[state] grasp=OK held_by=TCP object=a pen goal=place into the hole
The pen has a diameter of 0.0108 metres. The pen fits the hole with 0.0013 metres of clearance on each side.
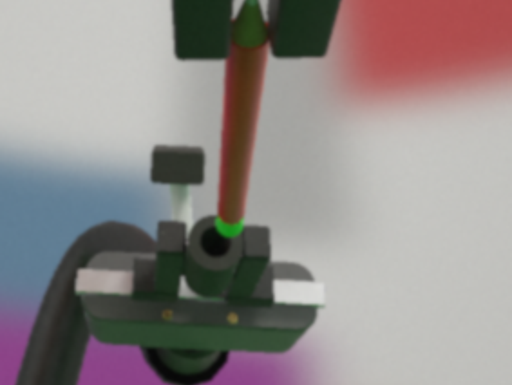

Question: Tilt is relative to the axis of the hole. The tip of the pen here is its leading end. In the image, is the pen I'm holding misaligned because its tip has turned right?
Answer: Yes
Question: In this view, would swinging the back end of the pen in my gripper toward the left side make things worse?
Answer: Yes
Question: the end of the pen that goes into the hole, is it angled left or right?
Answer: right
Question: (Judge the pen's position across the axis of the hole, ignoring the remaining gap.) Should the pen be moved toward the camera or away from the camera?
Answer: toward the camera
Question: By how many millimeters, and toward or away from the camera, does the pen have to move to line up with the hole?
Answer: 4 mm toward the camera.
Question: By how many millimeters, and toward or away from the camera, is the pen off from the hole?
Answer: 4 mm away from the camera.
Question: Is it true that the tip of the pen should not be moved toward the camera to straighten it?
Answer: No
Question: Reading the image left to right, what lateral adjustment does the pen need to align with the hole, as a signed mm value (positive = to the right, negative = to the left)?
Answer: -4 mm
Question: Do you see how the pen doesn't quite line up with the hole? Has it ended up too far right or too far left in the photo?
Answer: It's ended up too far right.
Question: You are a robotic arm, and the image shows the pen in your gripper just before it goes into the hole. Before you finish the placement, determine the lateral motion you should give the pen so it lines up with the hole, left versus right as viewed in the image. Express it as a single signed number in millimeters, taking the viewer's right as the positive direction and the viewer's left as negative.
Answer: -4 mm
